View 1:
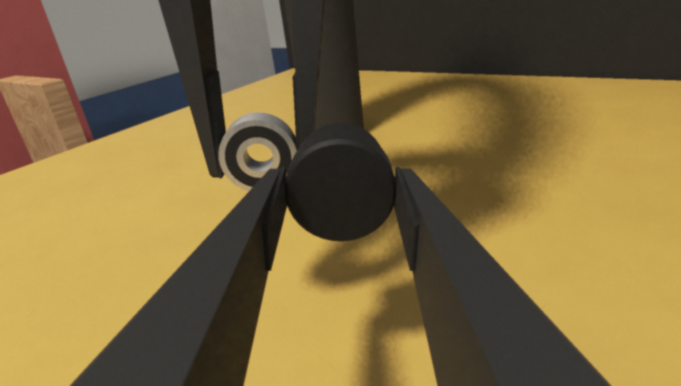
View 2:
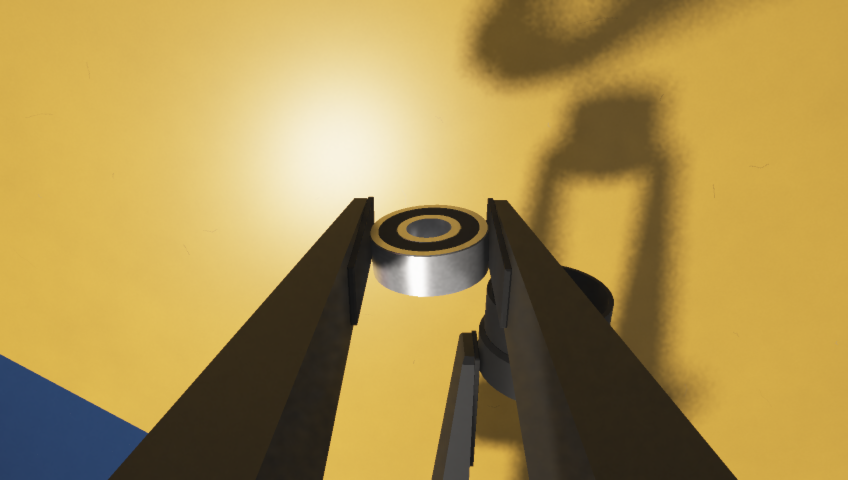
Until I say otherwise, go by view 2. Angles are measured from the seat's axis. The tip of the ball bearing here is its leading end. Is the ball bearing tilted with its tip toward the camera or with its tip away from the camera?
It's tilted 2° with its tip away from the camera.
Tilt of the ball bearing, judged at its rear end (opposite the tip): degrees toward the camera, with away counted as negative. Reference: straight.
2°
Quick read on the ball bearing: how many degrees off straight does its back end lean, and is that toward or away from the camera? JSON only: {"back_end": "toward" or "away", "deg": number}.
{"back_end": "toward", "deg": 2}
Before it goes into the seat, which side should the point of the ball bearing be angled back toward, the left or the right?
It should be angled back toward the left.
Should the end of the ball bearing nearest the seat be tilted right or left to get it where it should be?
left
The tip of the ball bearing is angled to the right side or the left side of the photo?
It is angled to the right side.
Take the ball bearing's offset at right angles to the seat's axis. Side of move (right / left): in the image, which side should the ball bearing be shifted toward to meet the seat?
Right
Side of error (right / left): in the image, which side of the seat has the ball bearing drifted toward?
Left
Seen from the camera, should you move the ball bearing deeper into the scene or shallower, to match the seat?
Deeper
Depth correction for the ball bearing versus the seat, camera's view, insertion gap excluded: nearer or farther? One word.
farther
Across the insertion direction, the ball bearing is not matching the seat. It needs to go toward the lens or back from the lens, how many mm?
Back from the lens, 5.1 mm.
